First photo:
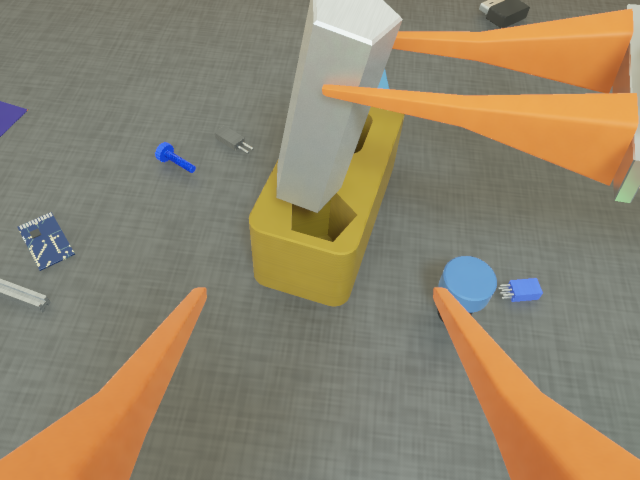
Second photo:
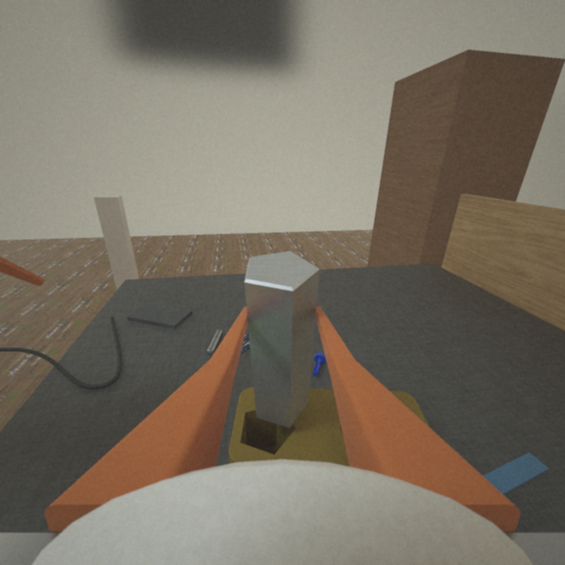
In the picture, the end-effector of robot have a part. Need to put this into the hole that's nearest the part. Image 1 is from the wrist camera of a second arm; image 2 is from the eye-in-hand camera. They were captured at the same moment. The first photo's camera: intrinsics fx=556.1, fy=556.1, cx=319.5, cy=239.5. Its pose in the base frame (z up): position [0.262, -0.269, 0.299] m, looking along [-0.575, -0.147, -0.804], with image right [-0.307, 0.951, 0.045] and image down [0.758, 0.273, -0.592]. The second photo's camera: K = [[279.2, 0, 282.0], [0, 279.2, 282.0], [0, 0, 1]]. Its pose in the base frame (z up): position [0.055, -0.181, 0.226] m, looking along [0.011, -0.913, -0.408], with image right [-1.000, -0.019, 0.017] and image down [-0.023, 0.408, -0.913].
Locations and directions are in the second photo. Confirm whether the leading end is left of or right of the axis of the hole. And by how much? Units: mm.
right, 9.9 mm
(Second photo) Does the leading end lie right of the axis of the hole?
yes
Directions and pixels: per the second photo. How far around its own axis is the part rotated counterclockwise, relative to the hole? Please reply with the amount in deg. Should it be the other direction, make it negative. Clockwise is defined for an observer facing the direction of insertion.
+1.2
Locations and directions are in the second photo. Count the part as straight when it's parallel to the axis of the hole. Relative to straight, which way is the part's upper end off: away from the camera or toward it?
Its upper end is off toward the camera.
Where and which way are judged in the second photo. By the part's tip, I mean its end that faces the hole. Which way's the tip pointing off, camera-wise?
Away from the camera.
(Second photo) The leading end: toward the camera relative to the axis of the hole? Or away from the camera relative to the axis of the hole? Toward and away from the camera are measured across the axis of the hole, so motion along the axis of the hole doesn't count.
away
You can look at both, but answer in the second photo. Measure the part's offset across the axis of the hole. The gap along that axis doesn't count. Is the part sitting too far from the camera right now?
Yes
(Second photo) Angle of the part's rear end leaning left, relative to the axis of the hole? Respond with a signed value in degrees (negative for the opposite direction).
+1.2
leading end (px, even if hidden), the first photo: (305, 185)
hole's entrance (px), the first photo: (321, 213)
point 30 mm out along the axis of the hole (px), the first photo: (323, 178)
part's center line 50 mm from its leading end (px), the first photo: (322, 123)
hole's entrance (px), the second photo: (266, 427)
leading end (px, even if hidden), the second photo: (280, 402)
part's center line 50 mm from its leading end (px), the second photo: (280, 356)
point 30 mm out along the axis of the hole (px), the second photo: (266, 395)
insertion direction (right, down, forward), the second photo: [-0.02, 0.91, 0.41]
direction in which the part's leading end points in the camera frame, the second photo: [0.00, 0.84, 0.55]
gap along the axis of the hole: 10.0 mm
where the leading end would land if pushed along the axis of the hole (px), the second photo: (280, 412)
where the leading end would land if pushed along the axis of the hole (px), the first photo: (305, 196)
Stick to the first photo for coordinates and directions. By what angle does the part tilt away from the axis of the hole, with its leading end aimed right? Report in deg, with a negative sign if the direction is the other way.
-8.6
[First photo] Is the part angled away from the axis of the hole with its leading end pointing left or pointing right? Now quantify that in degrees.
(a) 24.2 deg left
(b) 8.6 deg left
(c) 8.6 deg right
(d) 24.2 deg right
b
